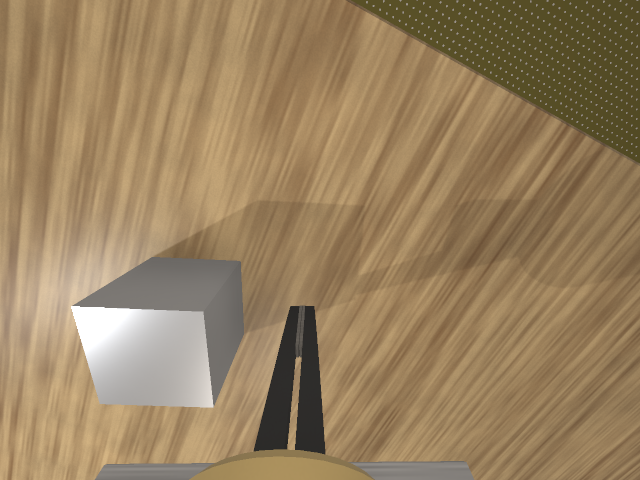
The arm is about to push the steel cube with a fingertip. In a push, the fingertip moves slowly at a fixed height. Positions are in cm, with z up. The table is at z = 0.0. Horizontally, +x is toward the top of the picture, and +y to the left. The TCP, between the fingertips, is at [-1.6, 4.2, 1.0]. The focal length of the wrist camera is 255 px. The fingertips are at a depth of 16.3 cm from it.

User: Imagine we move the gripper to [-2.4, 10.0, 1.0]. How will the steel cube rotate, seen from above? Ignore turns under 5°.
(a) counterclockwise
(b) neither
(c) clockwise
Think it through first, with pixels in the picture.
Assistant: The push goes from [302, 310] to [214, 321].
In the picture, it goes mostly left.
The center of mass is at [179, 323]. Projected to the push's height, it's at [193, 305].
The push's line passes below the center of mass.
Pushing left, below the center of mass, turns it clockwise.
Answer: c
